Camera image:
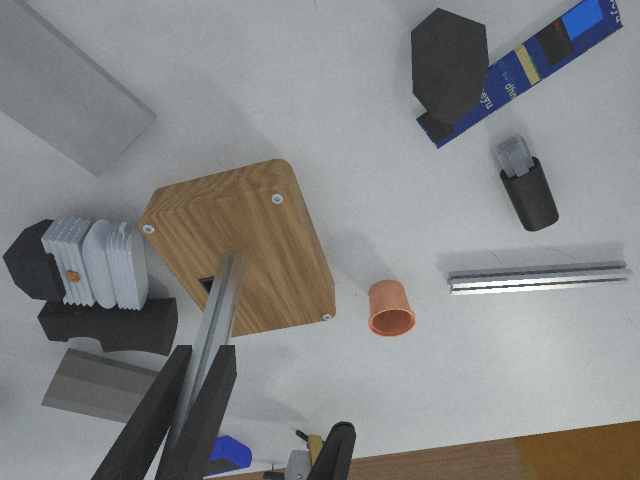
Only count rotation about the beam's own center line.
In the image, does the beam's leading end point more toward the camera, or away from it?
away
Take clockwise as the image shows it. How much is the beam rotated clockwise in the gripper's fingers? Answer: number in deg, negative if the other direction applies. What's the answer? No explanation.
0
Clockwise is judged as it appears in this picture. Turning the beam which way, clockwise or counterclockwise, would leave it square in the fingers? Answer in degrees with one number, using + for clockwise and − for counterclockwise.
0
